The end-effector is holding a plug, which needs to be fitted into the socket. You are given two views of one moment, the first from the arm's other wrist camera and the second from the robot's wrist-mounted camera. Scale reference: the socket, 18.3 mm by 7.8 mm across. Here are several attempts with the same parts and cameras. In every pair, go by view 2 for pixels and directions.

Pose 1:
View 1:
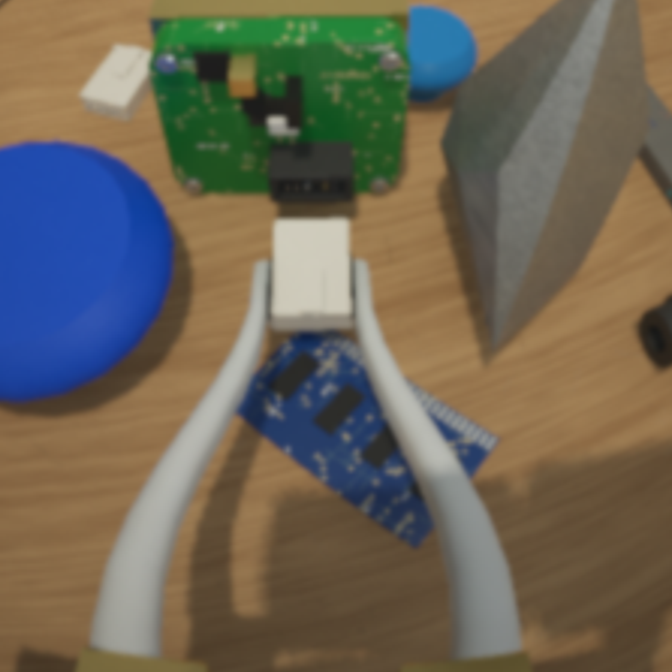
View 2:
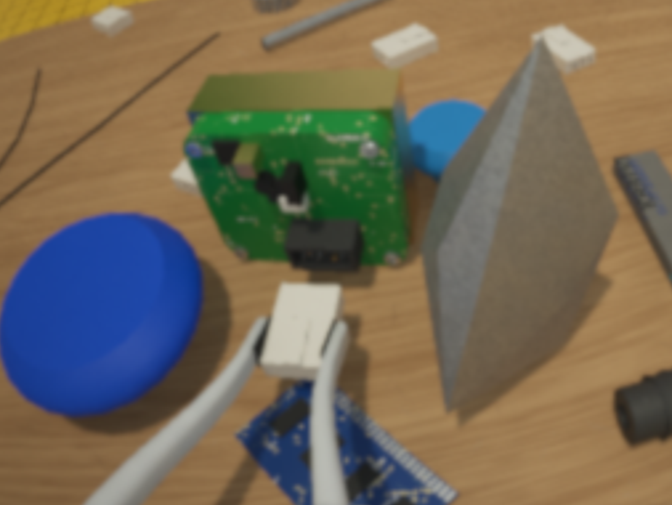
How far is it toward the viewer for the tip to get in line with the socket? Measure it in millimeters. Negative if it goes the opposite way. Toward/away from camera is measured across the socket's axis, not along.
0.0

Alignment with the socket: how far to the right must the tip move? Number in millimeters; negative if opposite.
0.0

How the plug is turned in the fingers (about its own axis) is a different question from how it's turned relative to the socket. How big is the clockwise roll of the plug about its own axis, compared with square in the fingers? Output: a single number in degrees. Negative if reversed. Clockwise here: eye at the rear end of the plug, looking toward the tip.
0

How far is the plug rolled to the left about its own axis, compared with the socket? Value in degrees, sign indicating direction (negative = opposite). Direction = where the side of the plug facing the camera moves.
0

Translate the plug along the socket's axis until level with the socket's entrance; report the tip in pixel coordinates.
[321, 260]

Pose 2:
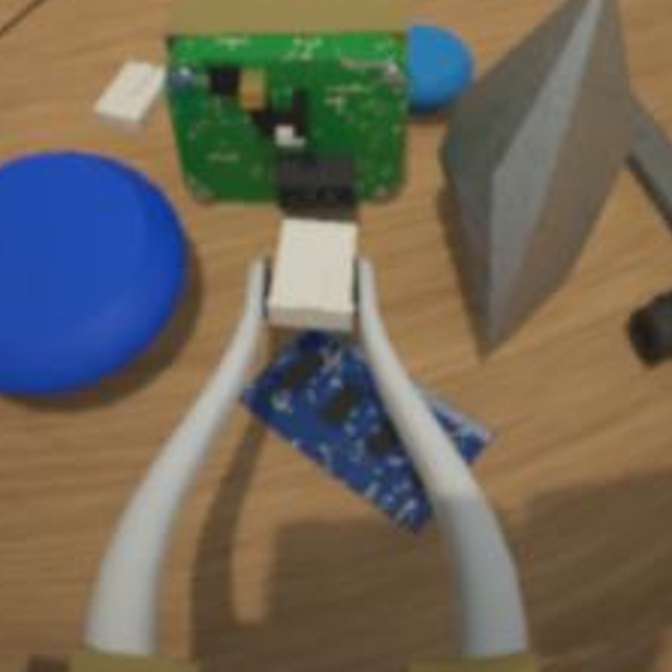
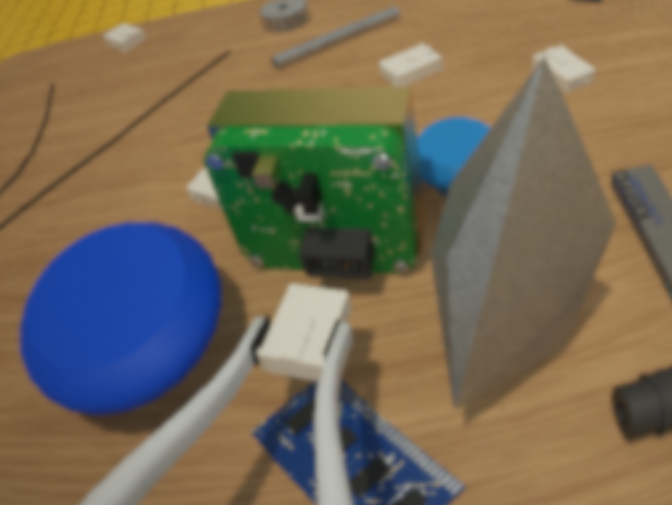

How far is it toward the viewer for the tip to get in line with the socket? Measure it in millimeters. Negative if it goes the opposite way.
-7.6

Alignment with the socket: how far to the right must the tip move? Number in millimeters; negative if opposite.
2.0

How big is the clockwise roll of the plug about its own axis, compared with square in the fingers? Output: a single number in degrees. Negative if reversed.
2

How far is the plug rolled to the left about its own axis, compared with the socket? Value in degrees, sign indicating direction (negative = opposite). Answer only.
-2

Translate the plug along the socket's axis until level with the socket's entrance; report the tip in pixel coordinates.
[331, 251]

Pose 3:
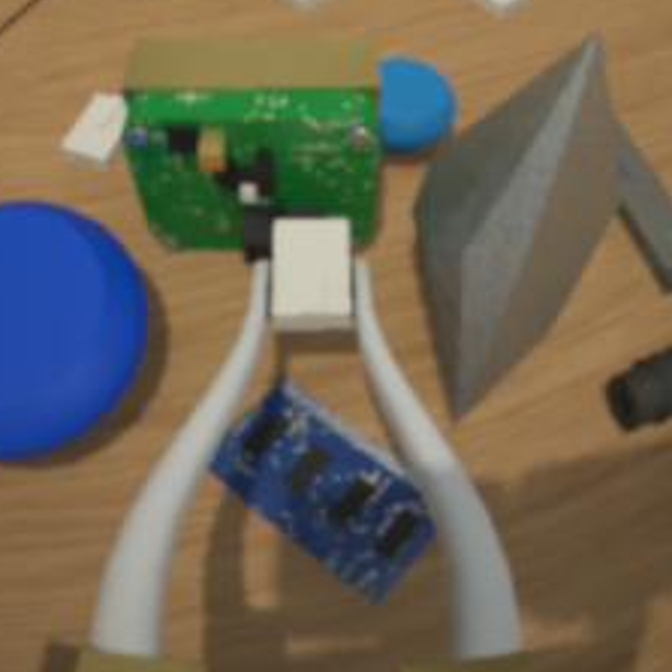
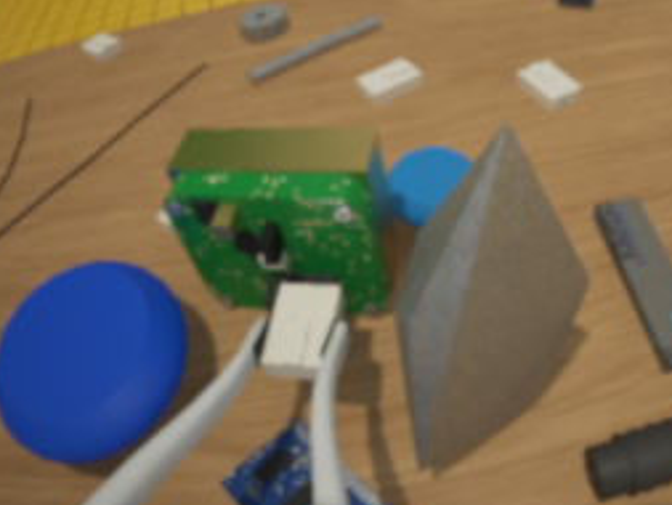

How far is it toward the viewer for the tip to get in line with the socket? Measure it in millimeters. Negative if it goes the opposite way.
-15.2

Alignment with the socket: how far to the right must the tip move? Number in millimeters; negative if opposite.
-2.2

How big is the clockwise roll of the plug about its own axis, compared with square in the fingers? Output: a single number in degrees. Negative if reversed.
0

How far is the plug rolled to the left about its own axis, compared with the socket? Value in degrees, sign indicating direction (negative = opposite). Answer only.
0

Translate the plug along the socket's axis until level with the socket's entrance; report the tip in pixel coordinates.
[313, 291]

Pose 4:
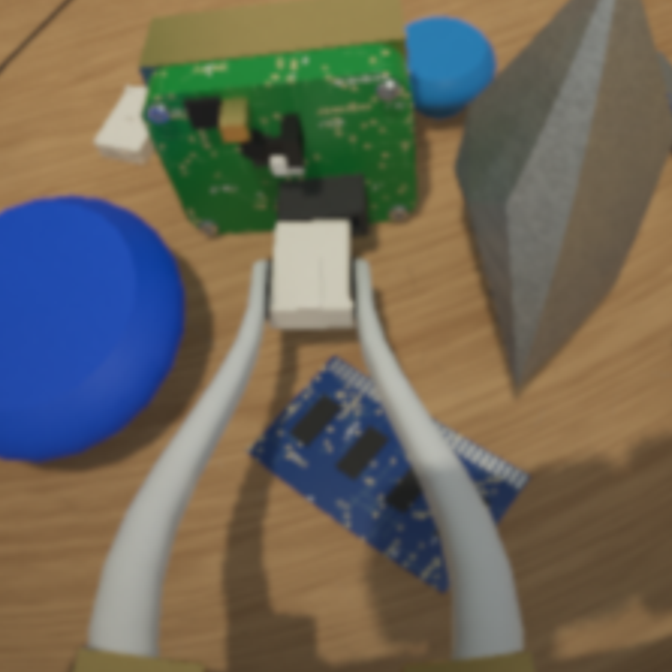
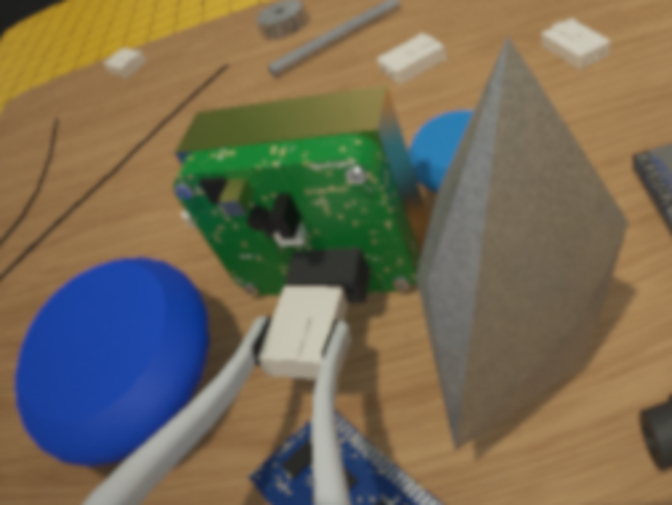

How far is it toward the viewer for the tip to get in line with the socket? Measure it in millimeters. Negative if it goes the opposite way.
1.3

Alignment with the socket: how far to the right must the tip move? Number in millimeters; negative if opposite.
2.3

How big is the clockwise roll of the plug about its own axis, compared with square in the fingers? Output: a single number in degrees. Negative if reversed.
-4

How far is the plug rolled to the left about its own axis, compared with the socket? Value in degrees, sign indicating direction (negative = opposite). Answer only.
-3

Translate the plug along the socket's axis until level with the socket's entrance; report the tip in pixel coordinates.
[316, 293]

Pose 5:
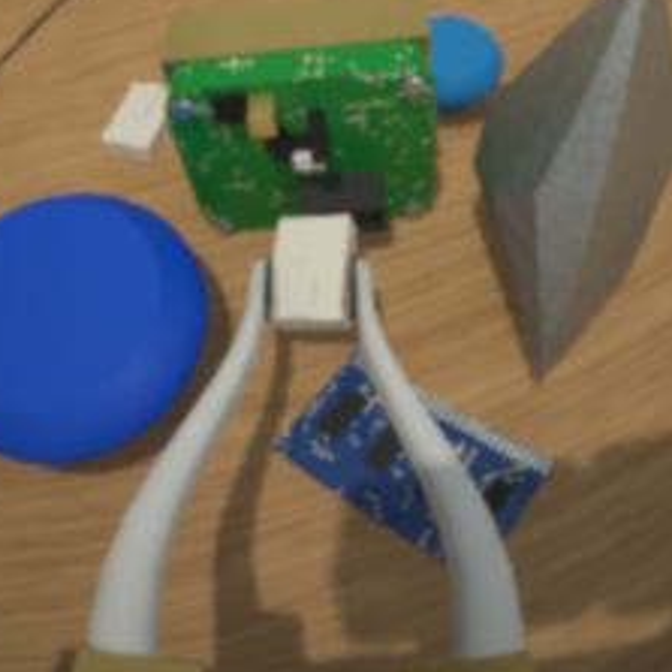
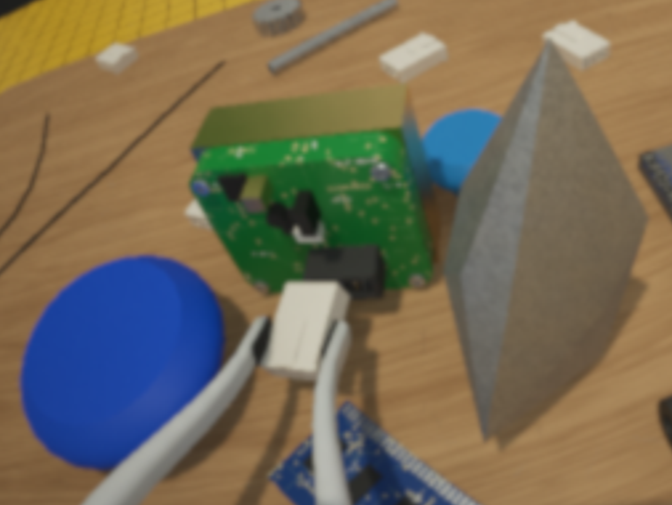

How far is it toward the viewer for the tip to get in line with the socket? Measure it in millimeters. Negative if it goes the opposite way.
-1.0

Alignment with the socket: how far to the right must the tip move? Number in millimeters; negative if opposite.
7.3

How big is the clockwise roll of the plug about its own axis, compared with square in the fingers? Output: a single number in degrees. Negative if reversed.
-17

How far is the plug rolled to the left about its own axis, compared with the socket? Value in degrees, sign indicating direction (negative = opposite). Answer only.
11

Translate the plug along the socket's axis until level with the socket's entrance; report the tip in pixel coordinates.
[319, 283]
